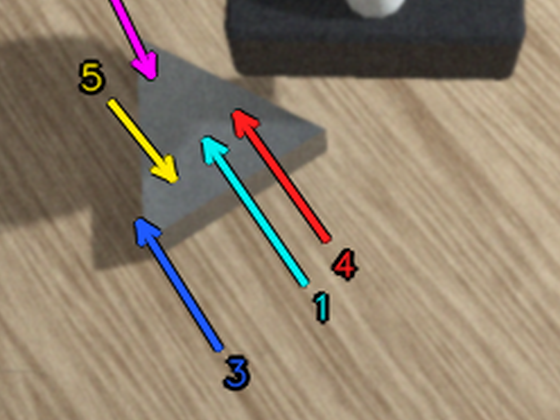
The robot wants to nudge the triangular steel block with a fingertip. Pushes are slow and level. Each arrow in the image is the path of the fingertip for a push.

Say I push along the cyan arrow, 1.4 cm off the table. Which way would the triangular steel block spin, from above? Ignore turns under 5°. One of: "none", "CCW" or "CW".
none
